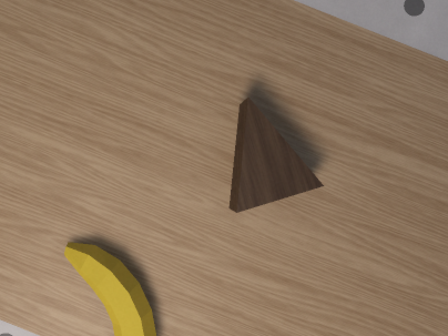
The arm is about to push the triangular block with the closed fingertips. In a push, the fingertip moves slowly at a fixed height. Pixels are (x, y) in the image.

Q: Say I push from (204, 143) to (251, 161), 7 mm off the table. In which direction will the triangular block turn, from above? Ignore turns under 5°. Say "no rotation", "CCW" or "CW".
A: no rotation
